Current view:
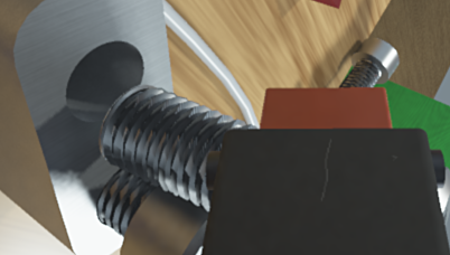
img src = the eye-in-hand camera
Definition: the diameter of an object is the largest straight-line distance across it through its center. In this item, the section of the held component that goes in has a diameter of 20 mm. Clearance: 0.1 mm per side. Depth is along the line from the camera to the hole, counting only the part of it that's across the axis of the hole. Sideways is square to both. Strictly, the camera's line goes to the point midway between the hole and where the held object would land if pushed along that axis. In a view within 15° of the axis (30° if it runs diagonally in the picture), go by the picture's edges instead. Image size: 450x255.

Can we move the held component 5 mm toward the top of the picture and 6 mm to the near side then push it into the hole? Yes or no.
No. Swing the held component's tail end 5.9° toward the bottom of the picture, pivoting on its tip. Then make that move, and push it straight in.
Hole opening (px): (107, 81)
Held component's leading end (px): (132, 123)
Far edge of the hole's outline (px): (133, 97)
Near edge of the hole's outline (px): (78, 62)
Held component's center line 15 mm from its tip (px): (182, 145)
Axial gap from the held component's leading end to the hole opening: 8 mm
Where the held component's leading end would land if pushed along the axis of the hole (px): (109, 109)
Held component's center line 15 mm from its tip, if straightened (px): (177, 151)
